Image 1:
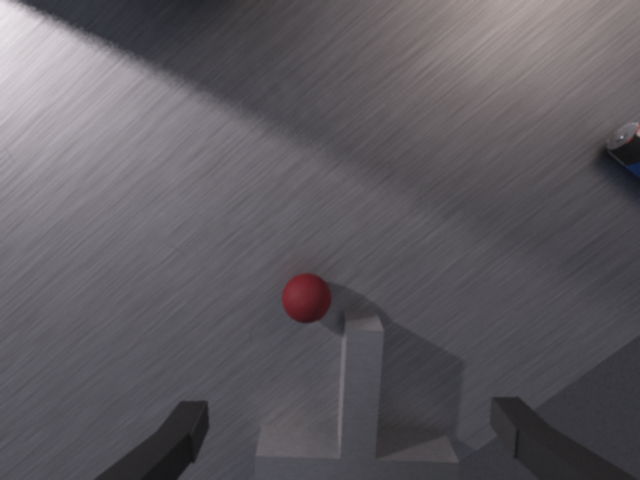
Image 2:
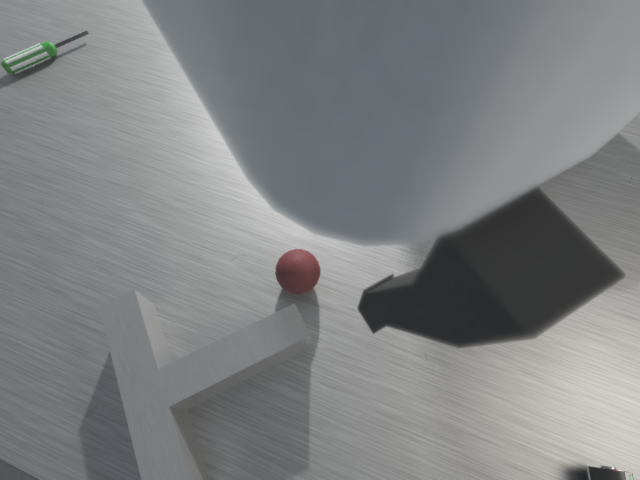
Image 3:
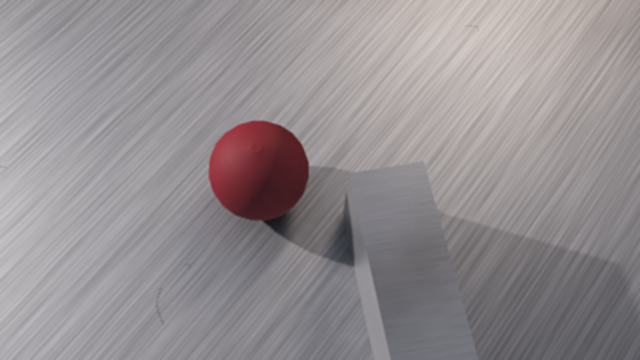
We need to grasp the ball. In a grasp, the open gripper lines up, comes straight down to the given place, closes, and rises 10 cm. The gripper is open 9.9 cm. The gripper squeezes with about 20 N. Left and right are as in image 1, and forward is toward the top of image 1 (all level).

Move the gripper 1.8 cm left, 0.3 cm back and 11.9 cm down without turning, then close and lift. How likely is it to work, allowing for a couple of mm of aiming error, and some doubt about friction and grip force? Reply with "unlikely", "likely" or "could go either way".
likely

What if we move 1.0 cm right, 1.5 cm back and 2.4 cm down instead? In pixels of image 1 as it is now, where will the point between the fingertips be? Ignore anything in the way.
(369, 412)

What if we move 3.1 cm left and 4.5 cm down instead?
(274, 355)

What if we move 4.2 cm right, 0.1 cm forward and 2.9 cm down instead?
(443, 371)
